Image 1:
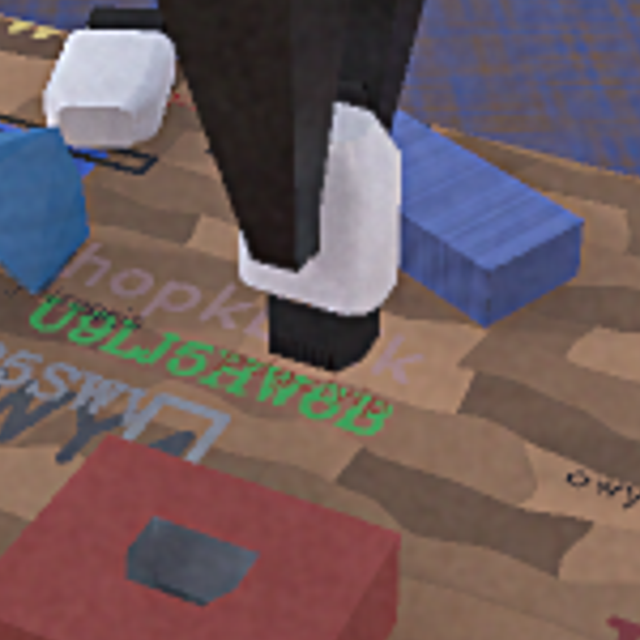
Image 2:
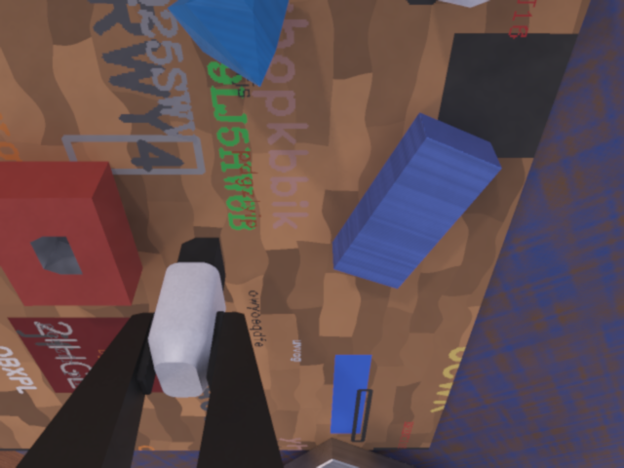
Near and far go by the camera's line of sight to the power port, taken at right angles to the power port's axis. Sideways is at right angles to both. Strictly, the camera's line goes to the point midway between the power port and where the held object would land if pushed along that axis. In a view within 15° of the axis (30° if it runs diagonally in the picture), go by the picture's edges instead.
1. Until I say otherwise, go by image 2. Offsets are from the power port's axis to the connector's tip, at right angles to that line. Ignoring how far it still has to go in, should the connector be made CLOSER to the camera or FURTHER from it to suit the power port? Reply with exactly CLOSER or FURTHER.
FURTHER

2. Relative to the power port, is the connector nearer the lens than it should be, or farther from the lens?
Nearer

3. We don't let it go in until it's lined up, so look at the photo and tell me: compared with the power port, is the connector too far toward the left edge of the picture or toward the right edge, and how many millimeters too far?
Toward the right edge, 38.4 mm

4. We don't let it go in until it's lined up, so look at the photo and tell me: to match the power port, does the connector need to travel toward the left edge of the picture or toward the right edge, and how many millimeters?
Toward the left edge, 38.4 mm
